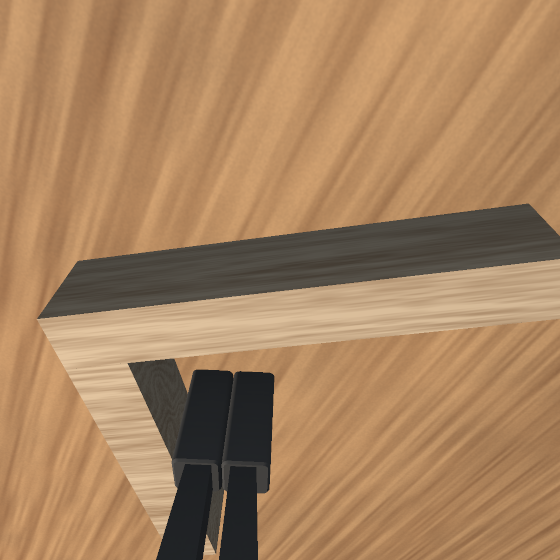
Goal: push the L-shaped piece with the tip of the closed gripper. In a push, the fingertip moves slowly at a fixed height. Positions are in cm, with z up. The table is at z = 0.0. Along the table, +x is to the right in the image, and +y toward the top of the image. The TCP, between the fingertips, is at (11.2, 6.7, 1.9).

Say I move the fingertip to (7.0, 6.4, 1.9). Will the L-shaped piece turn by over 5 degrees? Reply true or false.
false

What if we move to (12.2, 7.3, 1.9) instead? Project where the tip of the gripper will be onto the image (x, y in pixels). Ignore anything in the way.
(271, 367)

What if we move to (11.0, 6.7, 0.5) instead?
(232, 348)

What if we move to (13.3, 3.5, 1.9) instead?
(311, 460)

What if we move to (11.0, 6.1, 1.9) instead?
(227, 399)
